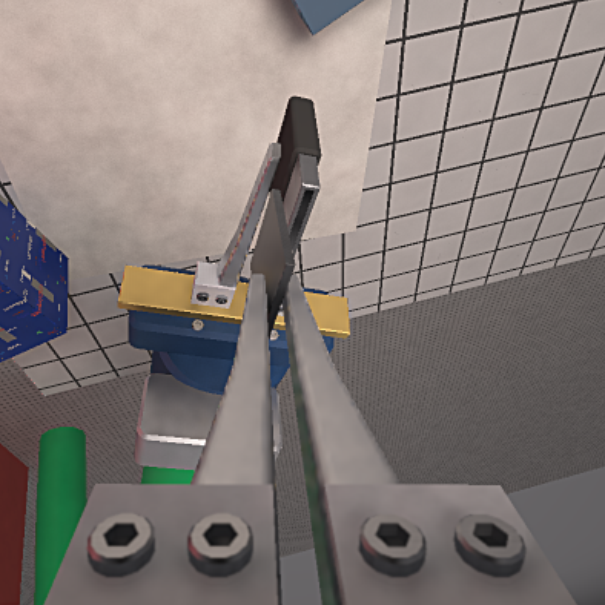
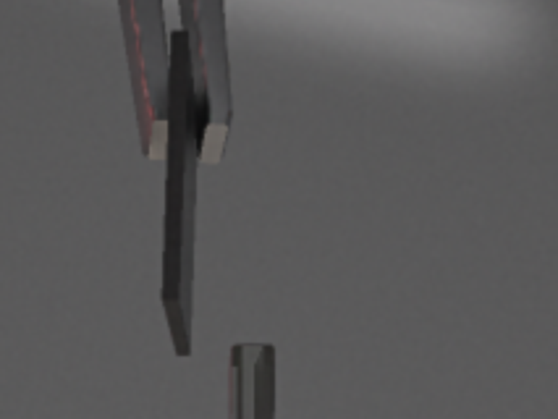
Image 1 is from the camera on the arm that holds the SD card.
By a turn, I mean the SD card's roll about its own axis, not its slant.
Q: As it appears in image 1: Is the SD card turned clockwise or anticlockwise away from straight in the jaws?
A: clockwise
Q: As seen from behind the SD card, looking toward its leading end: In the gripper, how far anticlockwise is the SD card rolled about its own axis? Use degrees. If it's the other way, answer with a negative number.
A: -13
